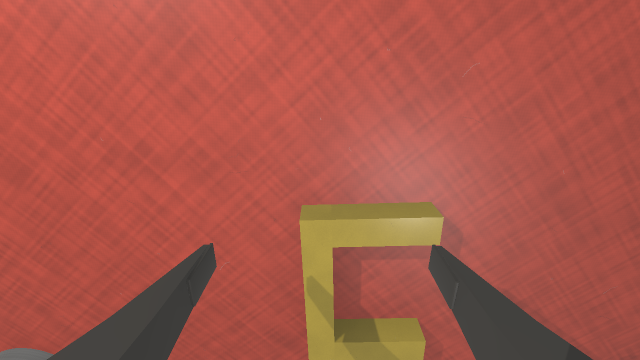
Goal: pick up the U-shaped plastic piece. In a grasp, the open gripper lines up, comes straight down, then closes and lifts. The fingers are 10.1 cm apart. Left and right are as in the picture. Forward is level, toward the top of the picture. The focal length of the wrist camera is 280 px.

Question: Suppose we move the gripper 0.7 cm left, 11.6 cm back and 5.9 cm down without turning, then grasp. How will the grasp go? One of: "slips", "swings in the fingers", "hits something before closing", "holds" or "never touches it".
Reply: hits something before closing

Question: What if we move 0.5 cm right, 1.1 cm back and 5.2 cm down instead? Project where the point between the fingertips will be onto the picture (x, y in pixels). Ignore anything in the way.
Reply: (329, 220)

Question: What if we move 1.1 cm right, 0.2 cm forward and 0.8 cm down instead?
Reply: (343, 242)

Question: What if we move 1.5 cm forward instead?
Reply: (322, 228)

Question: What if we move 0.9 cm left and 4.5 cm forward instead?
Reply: (301, 164)
